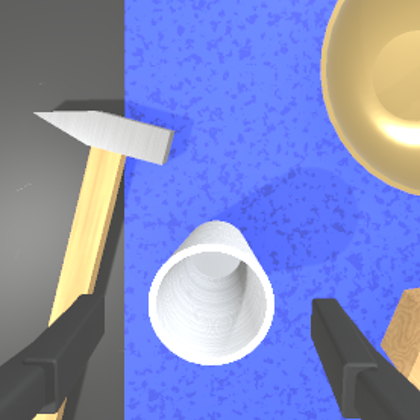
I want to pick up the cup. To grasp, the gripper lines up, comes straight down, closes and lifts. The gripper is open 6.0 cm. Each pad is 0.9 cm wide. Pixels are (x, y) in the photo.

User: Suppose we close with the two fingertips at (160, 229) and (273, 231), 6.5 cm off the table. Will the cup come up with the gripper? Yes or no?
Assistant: No
